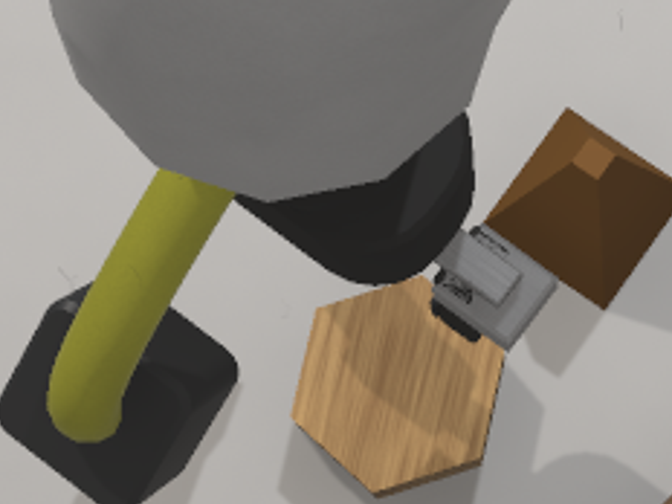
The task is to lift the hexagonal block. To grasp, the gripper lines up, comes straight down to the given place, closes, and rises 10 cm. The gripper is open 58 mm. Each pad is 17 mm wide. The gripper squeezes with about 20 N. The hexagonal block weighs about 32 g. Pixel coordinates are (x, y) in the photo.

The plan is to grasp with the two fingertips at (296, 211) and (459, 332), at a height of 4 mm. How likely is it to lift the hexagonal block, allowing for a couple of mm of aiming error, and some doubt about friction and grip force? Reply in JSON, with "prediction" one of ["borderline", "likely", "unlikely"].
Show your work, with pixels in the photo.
Way in: a finger hits the hexagonal block at (440, 345).
Answer: {"prediction": "unlikely"}
